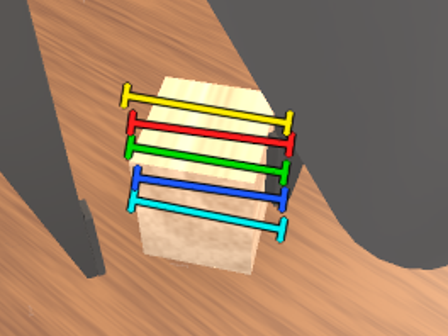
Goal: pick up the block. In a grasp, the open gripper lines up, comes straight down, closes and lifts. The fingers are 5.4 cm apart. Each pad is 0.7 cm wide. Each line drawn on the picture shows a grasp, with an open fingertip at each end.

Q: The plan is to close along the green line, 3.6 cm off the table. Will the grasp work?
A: Yes
